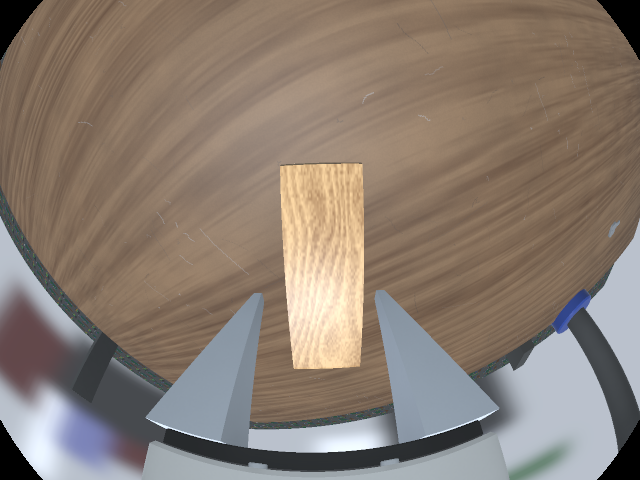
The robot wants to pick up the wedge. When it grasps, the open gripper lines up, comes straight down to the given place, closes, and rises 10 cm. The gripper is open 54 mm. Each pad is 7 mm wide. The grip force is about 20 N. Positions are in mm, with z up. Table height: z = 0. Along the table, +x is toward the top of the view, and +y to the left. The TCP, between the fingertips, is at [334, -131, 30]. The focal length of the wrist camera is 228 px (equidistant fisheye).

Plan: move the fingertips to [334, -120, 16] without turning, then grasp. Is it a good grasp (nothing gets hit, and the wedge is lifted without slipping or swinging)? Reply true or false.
false
